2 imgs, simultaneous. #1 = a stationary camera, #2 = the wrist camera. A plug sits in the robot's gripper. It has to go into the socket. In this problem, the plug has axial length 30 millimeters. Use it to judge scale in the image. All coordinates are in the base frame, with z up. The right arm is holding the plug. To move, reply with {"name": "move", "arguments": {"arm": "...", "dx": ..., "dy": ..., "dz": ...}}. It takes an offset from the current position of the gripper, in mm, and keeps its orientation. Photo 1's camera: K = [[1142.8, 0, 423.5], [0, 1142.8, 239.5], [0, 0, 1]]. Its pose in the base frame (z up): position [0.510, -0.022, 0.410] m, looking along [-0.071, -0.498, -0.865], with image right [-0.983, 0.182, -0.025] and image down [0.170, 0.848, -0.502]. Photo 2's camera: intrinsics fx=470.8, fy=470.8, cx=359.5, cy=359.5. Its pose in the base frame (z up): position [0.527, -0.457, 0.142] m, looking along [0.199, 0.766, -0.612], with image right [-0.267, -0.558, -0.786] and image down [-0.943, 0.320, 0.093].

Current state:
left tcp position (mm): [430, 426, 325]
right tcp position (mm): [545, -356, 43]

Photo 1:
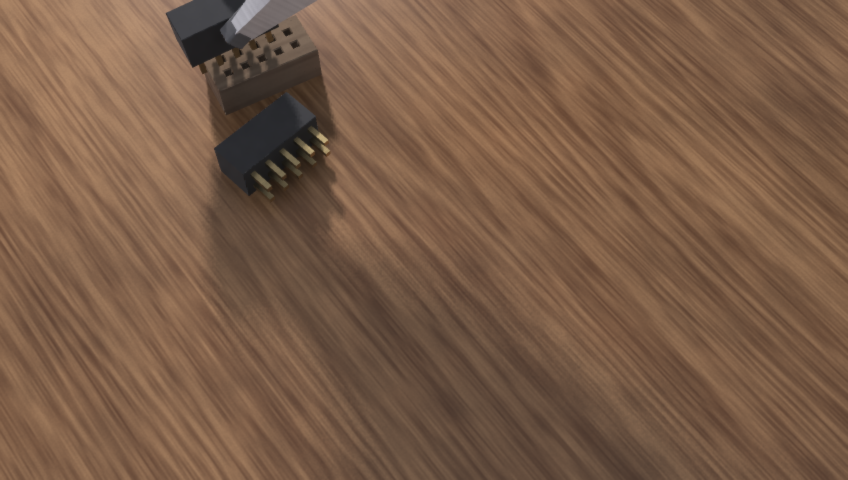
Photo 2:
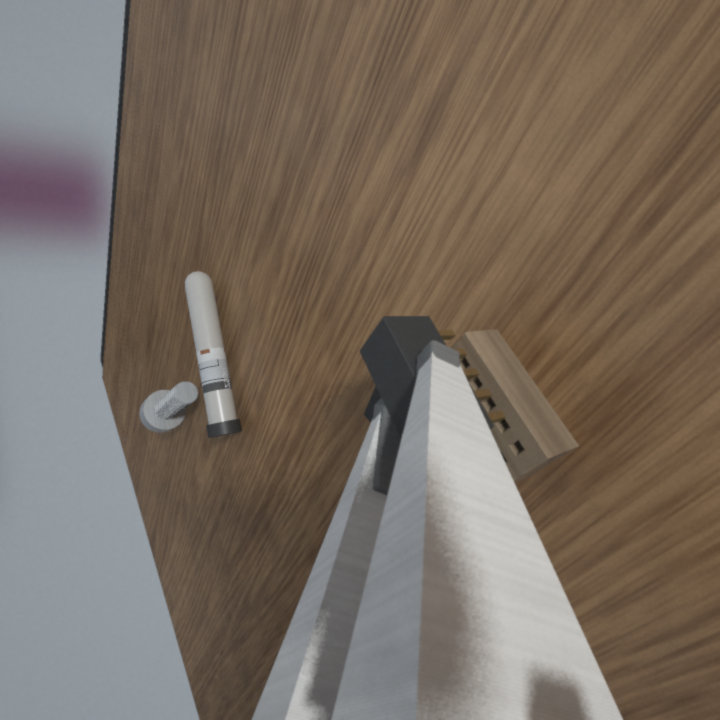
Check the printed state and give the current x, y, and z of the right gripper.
[545, -356, 43]
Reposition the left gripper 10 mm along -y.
{"name": "move", "arguments": {"arm": "left", "dx": 0, "dy": -10, "dz": 0}}
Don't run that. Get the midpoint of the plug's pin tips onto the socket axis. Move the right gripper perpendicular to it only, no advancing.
{"name": "move", "arguments": {"arm": "right", "dx": -10, "dy": 1, "dz": 0}}
